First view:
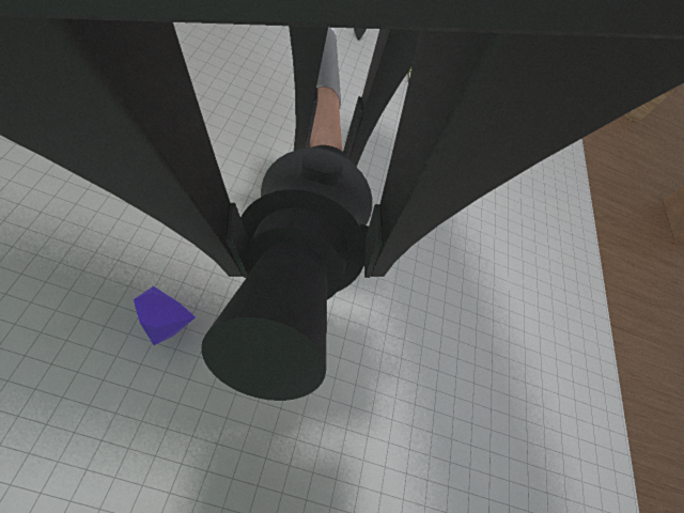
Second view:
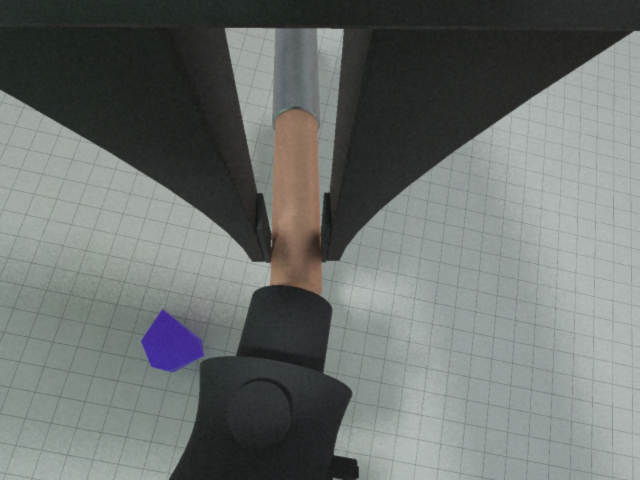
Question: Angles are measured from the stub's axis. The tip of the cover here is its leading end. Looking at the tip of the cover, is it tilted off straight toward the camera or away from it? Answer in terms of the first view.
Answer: Away
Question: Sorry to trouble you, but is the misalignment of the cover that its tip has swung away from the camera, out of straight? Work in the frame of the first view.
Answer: Yes
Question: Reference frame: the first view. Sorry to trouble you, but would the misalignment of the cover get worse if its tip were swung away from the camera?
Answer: Yes
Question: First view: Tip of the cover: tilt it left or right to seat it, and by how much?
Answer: Left by 9°
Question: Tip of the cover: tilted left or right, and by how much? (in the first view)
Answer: Right by 9°
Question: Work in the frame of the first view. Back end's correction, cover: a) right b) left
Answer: a
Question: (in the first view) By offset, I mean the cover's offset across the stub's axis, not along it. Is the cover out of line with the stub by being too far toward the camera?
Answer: Yes
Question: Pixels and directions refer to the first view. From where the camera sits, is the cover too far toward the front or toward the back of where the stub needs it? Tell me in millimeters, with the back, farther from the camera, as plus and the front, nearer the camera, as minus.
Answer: -6.7 mm
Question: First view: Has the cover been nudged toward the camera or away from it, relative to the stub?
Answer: Toward it
